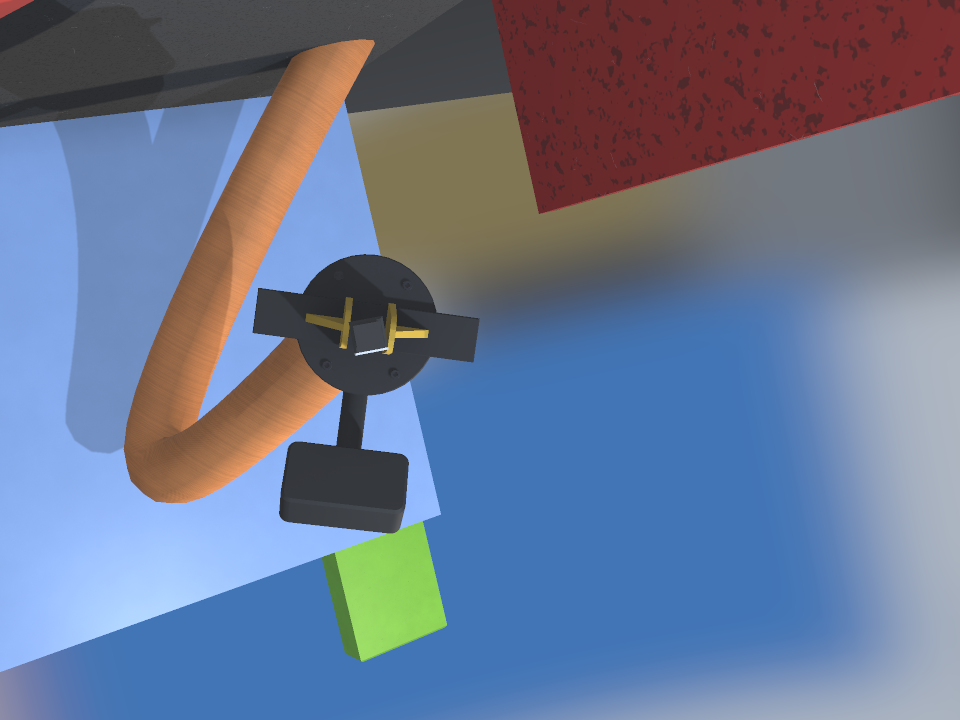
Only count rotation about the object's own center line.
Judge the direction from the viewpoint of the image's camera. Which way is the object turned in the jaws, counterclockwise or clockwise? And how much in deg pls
18° counterclockwise
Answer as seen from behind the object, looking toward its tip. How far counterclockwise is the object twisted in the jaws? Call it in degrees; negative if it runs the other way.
-18
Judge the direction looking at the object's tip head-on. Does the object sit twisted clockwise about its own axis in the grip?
No
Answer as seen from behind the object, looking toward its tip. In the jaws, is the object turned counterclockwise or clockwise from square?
Clockwise
